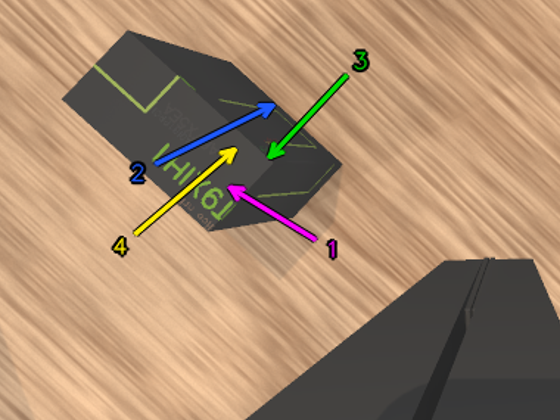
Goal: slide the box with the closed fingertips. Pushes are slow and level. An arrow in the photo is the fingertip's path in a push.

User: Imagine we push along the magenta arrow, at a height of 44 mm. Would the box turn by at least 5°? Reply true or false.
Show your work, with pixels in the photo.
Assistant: The push goes from (314, 239) to (230, 187).
In the photo, it goes mostly left.
The center of mass is at (221, 136). Projected to the push's height, it's at (210, 135).
The push's line passes below the center of mass.
Pushing left, below the center of mass, turns it clockwise.
Answer: true
